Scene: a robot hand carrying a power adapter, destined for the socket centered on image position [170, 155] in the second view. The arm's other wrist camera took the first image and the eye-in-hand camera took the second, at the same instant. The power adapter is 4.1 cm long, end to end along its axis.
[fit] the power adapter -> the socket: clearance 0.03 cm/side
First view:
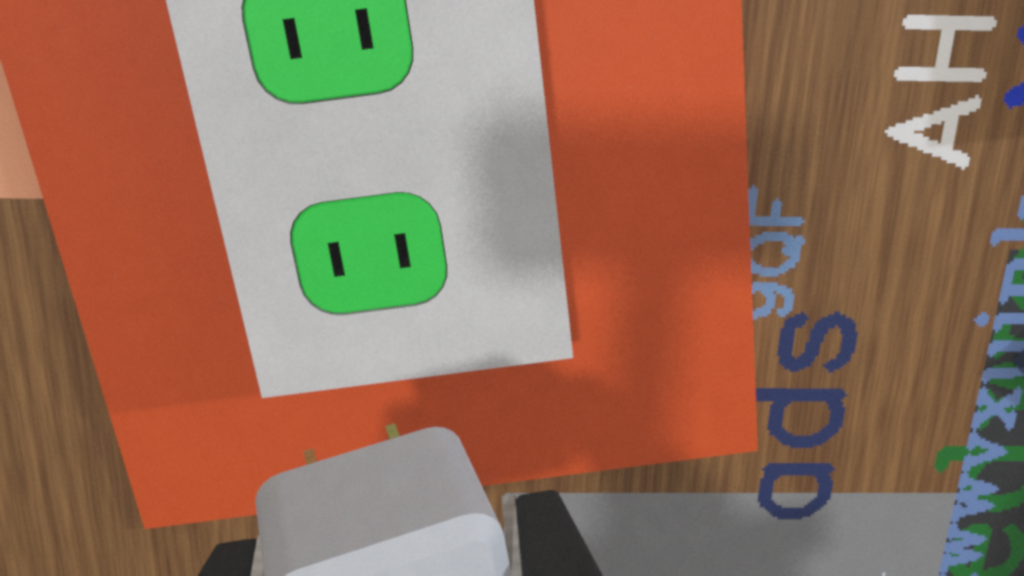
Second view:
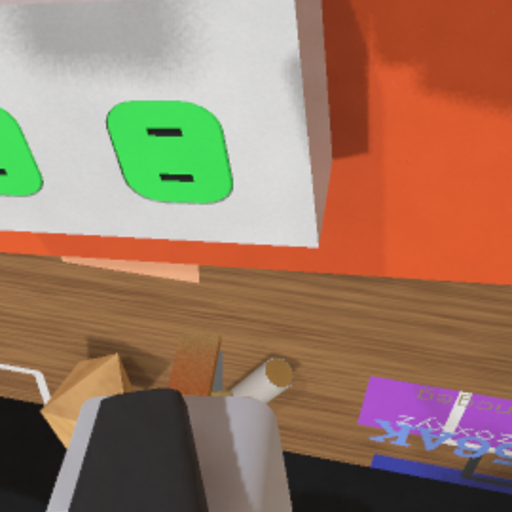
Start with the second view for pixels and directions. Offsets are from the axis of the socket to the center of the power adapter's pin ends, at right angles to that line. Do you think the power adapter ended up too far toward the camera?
Yes

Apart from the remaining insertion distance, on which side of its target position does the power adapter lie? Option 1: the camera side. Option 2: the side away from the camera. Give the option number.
1

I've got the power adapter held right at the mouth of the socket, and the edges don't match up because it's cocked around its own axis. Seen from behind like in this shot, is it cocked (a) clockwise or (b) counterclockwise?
b

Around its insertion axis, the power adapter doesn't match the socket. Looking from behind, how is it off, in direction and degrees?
Counter-clockwise by 3°

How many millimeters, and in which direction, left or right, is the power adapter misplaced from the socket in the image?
16 mm, right

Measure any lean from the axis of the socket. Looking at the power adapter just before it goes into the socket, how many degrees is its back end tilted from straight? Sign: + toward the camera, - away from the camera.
+15°
